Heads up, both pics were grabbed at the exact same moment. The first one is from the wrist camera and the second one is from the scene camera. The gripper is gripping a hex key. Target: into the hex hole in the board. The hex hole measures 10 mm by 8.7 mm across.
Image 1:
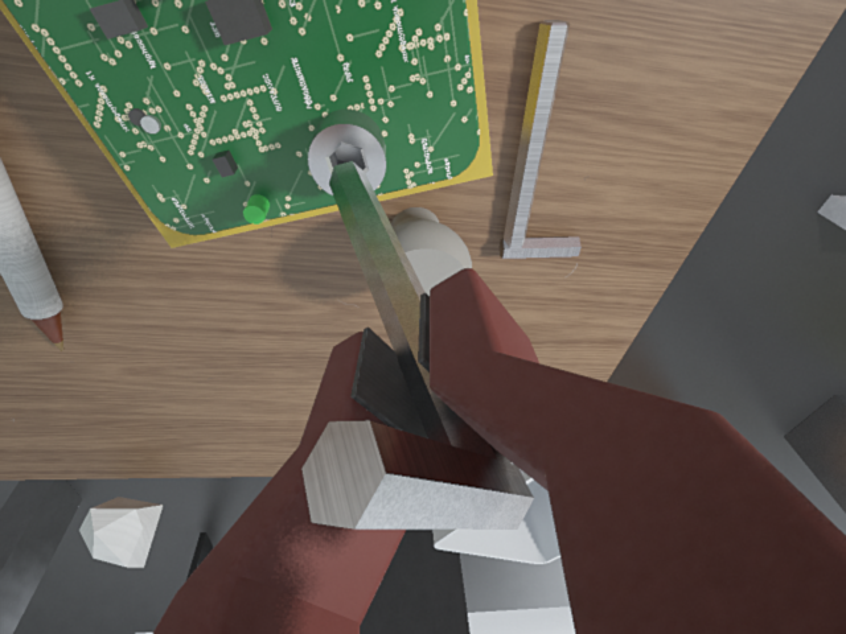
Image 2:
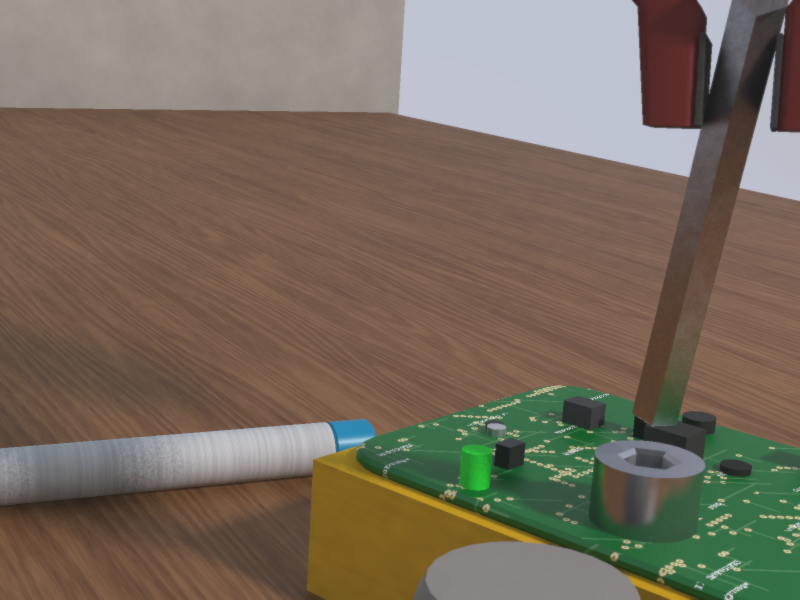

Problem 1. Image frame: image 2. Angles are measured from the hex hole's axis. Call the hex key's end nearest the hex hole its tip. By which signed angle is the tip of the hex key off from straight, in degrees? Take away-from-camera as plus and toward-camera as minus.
+16°

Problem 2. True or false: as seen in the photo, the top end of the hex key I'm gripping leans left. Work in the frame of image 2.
False

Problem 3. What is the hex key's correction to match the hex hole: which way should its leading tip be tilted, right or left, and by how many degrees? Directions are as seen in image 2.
Right, 7 degrees
